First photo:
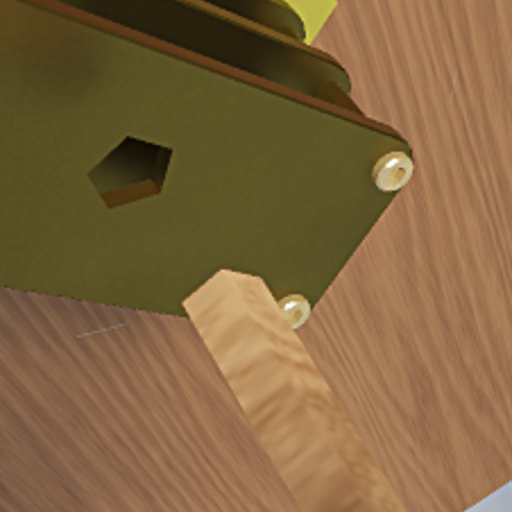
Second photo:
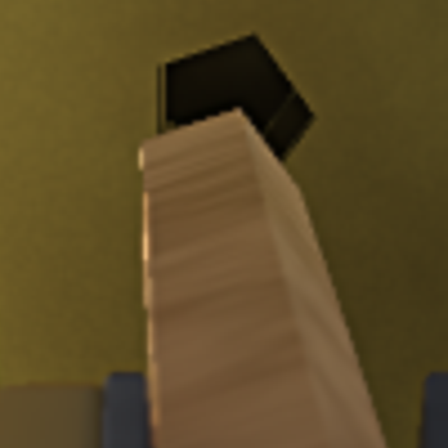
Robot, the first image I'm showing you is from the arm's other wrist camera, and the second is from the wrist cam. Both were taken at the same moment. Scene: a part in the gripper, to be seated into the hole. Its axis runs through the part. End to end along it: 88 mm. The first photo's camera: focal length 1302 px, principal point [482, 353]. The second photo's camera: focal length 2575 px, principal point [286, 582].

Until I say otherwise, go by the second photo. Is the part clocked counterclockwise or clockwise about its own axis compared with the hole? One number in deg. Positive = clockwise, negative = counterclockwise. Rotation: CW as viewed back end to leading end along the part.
0
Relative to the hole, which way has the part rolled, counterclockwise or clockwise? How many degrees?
0°
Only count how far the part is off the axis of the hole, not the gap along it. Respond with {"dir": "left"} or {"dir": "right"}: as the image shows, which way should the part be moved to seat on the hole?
{"dir": "right"}
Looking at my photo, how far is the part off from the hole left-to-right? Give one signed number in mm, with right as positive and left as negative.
-0.9 mm
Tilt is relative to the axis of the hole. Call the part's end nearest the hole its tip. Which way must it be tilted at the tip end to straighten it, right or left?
right
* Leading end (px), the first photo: [222, 299]
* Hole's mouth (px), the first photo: [131, 172]
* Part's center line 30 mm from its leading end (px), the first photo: [327, 476]
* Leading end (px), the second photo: [213, 191]
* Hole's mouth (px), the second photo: [228, 118]
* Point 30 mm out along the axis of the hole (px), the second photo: [226, 199]
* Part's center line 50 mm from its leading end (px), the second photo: [251, 407]
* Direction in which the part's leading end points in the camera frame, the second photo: [-0.06, -0.34, 0.94]
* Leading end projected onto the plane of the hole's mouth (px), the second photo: [216, 117]
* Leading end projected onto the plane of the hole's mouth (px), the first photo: [135, 168]
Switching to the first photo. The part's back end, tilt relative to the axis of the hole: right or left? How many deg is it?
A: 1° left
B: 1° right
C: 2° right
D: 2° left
D
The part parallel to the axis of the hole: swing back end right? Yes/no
Yes
